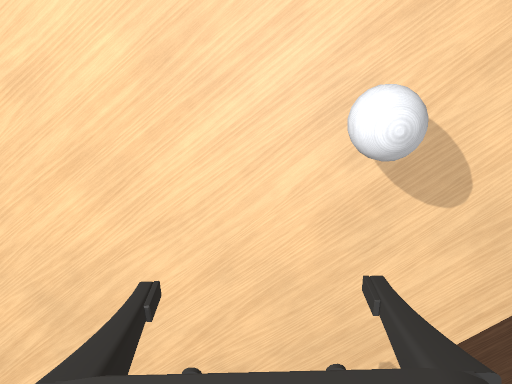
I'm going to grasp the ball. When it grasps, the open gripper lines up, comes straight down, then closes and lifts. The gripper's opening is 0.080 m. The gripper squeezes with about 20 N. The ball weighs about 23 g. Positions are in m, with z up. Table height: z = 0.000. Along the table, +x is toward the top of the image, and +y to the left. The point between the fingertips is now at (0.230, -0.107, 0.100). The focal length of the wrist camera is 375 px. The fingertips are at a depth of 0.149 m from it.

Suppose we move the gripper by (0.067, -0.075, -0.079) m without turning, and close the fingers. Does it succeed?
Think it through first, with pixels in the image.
Open fingertips: (325, 90) and (477, 85)
Their height above the table: 0.021 m
Way in: clear.
The fingers overlap it by 0.014 m from their tips.
They only catch its edge, so the first finger pushes it aside.
Answer: No.
